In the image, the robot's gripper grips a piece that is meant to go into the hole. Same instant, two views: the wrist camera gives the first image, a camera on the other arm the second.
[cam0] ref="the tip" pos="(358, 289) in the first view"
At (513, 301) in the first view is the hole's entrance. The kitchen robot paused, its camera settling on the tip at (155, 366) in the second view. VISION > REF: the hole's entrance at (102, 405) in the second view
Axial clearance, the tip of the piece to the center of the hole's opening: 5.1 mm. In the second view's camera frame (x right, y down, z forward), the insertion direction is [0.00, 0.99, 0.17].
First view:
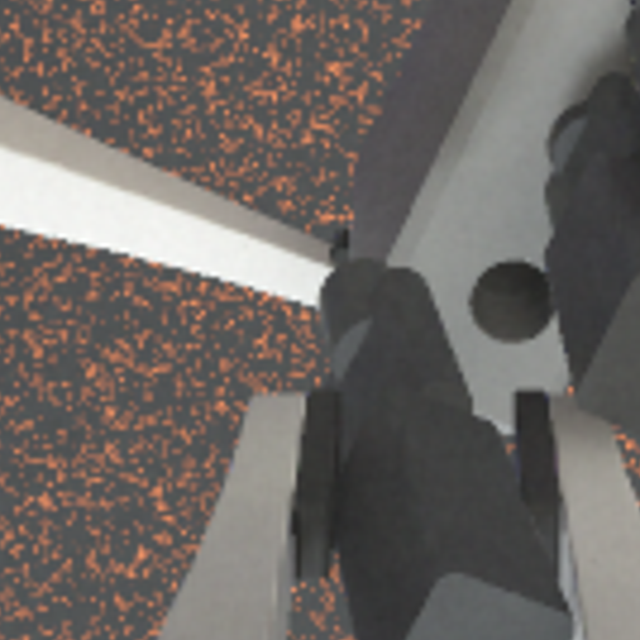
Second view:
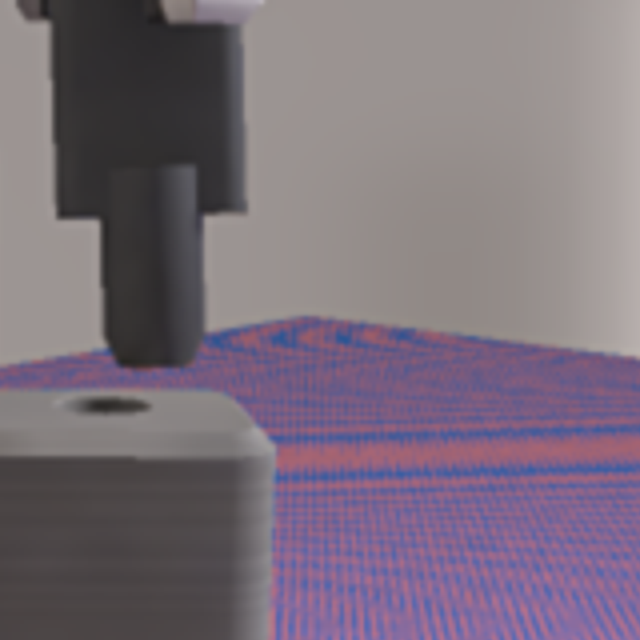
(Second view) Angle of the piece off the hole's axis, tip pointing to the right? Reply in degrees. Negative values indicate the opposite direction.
3
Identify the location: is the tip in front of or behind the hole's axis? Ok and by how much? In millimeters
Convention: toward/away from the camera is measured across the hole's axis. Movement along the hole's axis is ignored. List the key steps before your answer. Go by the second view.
The second view: tip at (155, 366), hole at (102, 405)
The first view: tip at (358, 289), hole at (513, 301)
Let g be the gap along the axis, d the offset away from the second view's camera, and s the offset to the right in the second view
s ≈ 3.5 mm
In the second view it looks 2.6 mm out along the axis: 0.98 g + 0.19 d = 2.6
In the first view it looks -11.5 mm across the axis (right is positive): 0.75 d - 0.66 s = -11.5
Solving: g = 5.0 mm, d = -12.3 mm
Final answer: in front, 12.3 mm
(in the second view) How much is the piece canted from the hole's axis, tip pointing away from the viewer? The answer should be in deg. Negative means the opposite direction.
-7
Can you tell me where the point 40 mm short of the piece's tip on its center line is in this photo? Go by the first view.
(442, 568)
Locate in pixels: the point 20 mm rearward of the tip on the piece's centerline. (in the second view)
(146, 56)
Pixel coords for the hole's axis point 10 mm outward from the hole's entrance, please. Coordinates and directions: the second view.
(104, 268)
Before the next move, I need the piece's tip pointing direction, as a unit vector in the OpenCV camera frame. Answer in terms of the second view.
[0.04, 1.00, 0.05]
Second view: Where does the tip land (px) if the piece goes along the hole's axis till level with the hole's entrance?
(153, 442)
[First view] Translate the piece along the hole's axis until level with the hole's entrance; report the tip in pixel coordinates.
(358, 264)
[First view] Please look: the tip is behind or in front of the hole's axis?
in front
